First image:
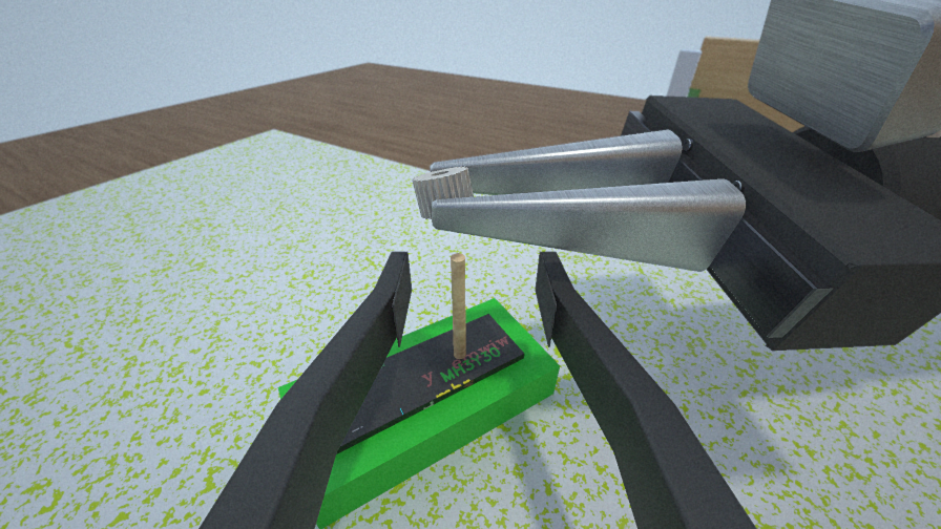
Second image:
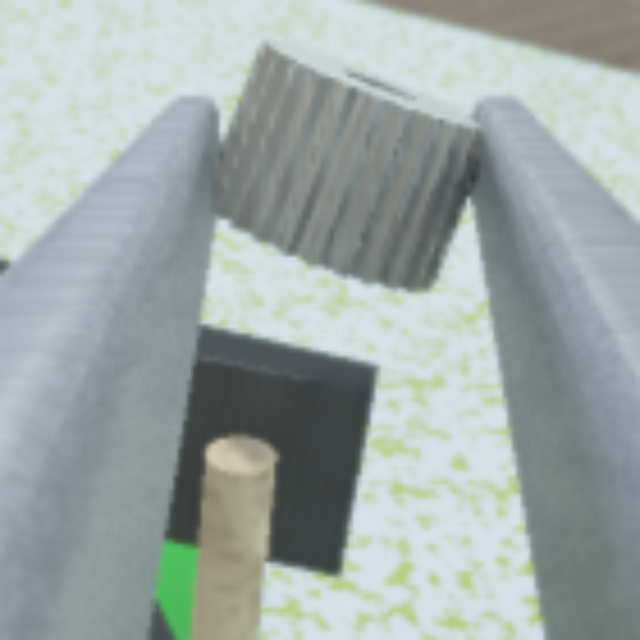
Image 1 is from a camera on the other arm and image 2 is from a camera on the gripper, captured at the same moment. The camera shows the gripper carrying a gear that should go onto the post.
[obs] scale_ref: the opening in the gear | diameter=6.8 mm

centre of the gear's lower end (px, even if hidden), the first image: (448, 210)
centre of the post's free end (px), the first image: (457, 257)
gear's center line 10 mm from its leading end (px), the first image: (442, 185)
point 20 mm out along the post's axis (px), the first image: (457, 214)
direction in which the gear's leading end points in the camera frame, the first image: [0.19, 0.91, 0.38]
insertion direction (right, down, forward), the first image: [0.00, 0.80, 0.61]
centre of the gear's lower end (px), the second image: (318, 240)
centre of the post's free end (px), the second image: (241, 455)
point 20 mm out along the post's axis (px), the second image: (260, 240)
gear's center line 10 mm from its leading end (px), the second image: (360, 132)
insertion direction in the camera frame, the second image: [-0.10, 0.97, 0.23]
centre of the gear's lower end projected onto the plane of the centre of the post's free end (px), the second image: (297, 441)
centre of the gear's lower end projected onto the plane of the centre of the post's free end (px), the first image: (449, 251)
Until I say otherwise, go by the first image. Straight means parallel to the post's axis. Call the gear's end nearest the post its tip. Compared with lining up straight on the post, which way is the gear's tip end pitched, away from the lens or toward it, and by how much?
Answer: Toward the lens, 15°
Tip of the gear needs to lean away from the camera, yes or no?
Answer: Yes
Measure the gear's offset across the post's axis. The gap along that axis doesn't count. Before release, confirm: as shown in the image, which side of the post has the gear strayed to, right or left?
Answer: Left
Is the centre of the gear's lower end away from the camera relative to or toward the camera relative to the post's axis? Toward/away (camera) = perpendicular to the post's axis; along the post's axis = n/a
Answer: away
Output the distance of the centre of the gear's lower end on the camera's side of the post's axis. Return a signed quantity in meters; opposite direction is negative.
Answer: -0.0047
